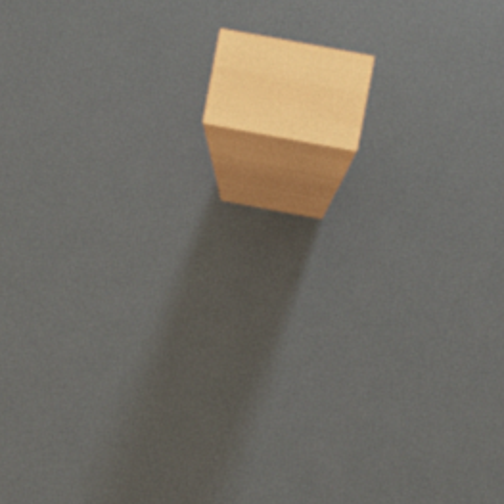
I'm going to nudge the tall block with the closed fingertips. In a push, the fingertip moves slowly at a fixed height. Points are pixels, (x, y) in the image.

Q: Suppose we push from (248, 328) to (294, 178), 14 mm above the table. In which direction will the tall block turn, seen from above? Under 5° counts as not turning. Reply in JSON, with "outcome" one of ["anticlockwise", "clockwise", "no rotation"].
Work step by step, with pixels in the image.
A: In the image, it goes mostly up.
The center of mass is at (281, 143). Projected to the push's height, it's at (278, 171).
The push's line passes right of the center of mass.
Pushing up, right of the center of mass, turns it counterclockwise.
Answer: {"outcome": "anticlockwise"}
